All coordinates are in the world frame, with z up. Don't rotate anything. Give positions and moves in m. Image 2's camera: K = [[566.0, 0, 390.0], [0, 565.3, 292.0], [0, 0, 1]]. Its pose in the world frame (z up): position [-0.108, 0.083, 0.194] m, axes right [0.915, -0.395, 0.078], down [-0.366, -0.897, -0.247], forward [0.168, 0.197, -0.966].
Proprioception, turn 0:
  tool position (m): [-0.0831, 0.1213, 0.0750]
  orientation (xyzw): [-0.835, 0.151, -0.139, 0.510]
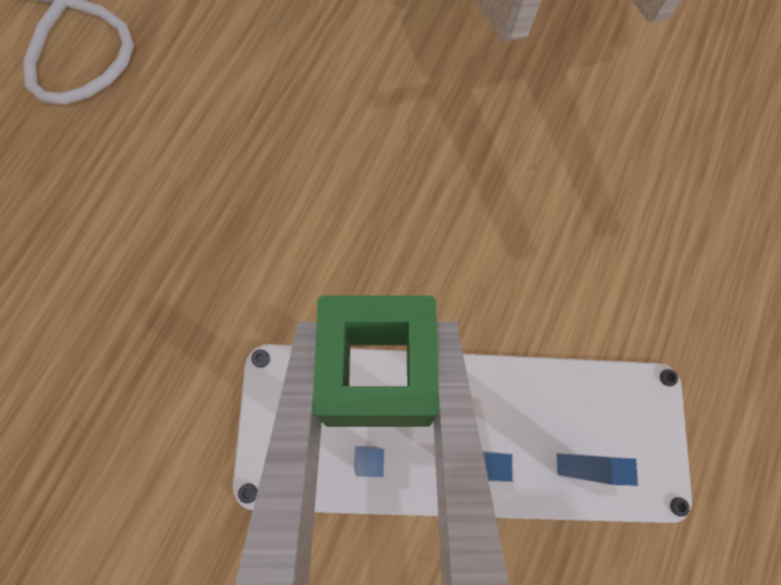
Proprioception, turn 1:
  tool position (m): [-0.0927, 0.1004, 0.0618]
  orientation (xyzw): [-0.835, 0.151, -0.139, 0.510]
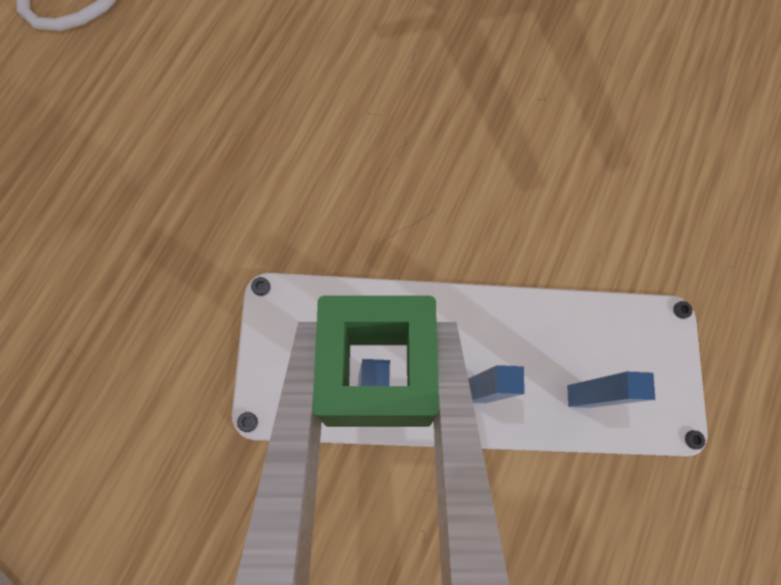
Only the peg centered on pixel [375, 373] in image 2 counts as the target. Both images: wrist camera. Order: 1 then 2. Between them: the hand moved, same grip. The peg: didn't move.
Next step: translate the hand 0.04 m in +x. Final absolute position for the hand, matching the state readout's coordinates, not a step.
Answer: [-0.0527, 0.1004, 0.0618]
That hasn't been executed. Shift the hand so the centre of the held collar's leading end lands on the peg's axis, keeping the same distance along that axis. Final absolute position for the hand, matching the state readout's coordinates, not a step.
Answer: [-0.0921, 0.1016, 0.0618]
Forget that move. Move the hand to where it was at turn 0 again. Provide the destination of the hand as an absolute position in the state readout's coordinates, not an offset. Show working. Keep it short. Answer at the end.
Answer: Now at [-0.0927, 0.1004, 0.0618]
Move by [0.0096, 0.0209, 0.0132]
x: -0.0927 + 0.0096 = -0.0831
y: 0.1004 + 0.0209 = 0.1213
z: 0.0618 + 0.0132 = 0.0750
So: [-0.0831, 0.1213, 0.0750]
